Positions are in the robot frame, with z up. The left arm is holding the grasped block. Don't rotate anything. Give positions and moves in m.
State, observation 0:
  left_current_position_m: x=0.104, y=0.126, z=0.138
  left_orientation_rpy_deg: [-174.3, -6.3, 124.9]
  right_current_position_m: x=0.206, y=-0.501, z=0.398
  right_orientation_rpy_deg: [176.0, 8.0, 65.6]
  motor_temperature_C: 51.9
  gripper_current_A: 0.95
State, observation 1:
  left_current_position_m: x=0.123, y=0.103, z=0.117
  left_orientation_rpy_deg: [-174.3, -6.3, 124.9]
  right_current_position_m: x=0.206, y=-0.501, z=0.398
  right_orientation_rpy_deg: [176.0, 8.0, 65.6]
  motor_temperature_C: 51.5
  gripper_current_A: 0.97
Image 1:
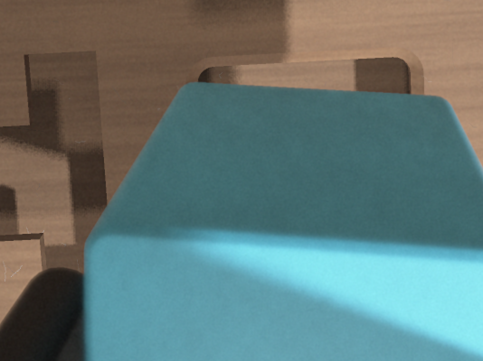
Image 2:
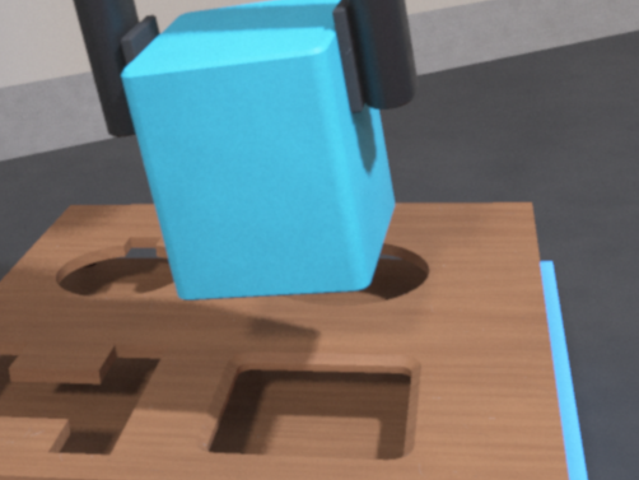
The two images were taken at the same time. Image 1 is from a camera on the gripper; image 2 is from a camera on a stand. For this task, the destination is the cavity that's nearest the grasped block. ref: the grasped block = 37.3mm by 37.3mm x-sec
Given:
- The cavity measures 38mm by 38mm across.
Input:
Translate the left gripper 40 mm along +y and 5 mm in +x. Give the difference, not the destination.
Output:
x=0.005, y=0.040, z=0.000

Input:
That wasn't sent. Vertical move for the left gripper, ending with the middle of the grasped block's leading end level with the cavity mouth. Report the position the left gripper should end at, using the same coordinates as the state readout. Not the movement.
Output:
x=0.123, y=0.103, z=0.085
